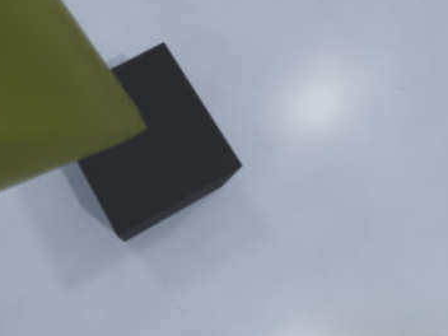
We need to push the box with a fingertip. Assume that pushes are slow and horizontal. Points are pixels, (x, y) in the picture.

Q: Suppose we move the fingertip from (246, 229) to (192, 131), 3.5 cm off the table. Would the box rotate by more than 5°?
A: Yes
